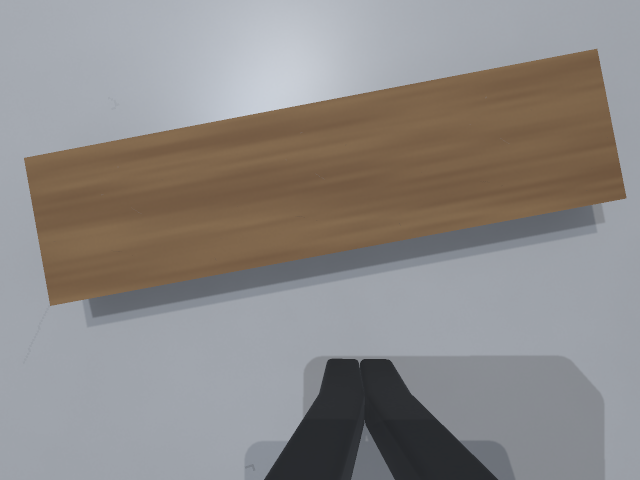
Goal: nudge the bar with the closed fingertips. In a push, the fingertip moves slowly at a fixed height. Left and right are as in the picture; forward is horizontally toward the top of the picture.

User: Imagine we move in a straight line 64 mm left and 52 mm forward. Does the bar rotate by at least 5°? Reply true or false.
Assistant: true

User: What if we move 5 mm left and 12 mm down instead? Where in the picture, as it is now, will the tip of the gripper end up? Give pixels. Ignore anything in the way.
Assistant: (341, 364)

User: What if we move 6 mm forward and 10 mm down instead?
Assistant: (356, 346)

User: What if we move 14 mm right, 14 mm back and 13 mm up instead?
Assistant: (414, 443)

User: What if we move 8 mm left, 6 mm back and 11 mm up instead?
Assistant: (331, 409)

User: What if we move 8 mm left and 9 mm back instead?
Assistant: (330, 407)

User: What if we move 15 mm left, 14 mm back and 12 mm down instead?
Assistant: (309, 407)

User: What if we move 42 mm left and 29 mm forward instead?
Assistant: (219, 277)
